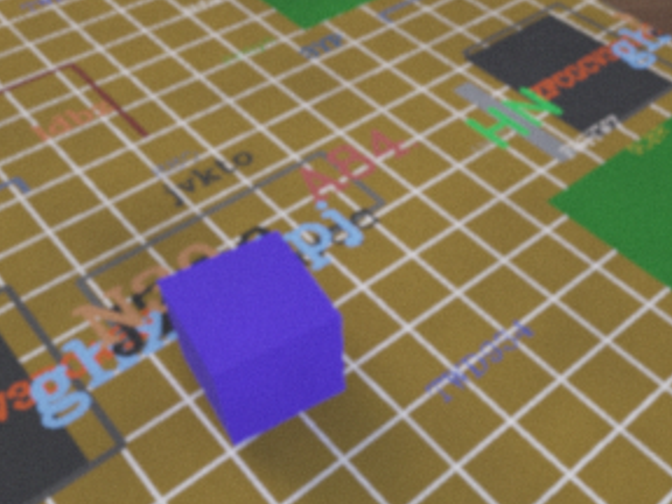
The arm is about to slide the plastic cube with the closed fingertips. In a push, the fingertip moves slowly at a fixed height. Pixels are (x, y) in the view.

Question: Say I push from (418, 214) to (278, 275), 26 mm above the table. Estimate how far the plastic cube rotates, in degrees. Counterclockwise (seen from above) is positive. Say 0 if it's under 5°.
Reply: 14
